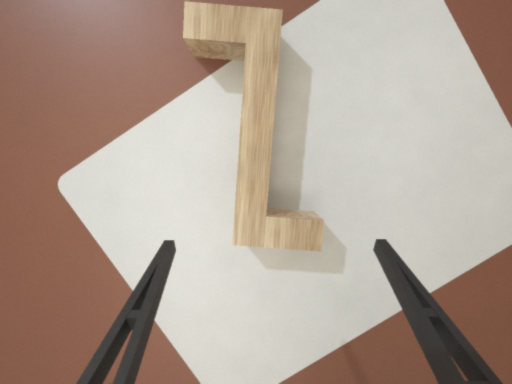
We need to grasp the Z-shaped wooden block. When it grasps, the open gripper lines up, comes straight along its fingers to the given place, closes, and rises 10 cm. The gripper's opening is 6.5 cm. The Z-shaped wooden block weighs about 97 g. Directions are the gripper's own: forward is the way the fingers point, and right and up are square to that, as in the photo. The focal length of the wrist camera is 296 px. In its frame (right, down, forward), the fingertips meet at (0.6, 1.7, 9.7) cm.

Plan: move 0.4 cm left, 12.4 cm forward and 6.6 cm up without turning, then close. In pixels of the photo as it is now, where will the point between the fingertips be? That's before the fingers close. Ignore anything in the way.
(258, 6)

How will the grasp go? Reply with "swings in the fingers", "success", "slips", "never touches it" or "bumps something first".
never touches it

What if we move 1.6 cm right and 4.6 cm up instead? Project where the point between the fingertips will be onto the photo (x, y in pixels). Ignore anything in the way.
(346, 101)

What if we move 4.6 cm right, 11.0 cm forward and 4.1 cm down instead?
(328, 183)

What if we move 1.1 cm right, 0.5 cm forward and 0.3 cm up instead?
(306, 228)

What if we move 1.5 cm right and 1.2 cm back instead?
(328, 273)

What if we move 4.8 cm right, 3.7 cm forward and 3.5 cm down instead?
(364, 246)

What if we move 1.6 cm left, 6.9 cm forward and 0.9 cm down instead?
(237, 170)
